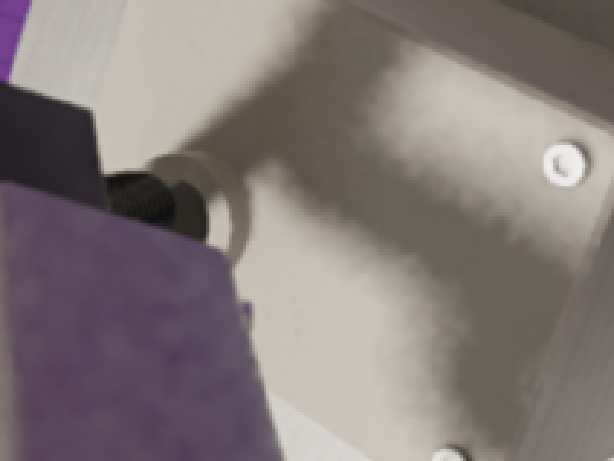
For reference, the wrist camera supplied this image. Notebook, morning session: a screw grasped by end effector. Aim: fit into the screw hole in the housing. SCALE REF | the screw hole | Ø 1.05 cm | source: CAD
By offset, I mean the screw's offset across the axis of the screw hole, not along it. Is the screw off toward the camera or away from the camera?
away from the camera
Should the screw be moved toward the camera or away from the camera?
toward the camera
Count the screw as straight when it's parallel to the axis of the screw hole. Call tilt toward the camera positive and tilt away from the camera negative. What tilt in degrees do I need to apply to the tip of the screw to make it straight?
+16.2°
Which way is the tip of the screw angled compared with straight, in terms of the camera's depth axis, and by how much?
Away from the camera, 16.2°
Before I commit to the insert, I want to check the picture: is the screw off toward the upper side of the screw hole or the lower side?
It's off toward the upper side in the picture.
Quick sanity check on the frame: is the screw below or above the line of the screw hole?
Above
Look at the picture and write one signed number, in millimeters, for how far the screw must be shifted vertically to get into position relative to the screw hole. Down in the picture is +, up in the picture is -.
+1.9 mm
